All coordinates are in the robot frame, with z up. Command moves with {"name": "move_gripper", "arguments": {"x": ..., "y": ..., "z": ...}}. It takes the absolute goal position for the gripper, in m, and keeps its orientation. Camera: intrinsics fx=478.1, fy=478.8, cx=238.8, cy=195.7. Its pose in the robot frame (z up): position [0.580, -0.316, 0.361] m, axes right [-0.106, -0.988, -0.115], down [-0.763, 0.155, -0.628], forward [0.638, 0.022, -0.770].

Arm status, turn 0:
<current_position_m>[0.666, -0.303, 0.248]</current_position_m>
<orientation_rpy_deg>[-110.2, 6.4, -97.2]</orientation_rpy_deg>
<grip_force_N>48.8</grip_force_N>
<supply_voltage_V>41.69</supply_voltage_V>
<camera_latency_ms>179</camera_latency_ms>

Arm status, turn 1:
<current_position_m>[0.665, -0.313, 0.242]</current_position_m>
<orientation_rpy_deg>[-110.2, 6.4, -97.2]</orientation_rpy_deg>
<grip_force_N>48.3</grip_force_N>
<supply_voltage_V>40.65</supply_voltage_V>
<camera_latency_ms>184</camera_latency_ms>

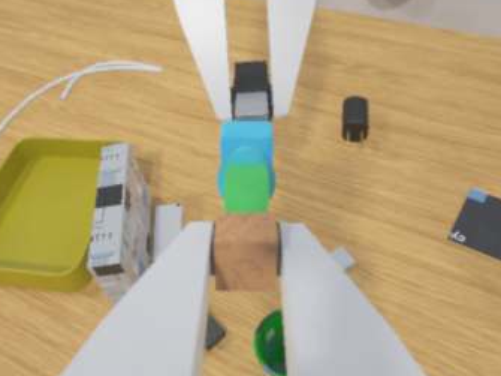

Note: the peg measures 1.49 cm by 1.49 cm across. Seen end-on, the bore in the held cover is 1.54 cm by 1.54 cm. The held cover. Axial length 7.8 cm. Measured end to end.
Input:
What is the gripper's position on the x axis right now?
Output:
0.665 m
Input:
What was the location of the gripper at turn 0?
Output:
[0.666, -0.303, 0.248]
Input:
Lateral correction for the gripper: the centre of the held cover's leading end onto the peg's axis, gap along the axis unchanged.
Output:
{"name": "move_gripper", "arguments": {"x": 0.664, "y": -0.315, "z": 0.240}}
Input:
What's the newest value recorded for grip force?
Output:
48.3 N
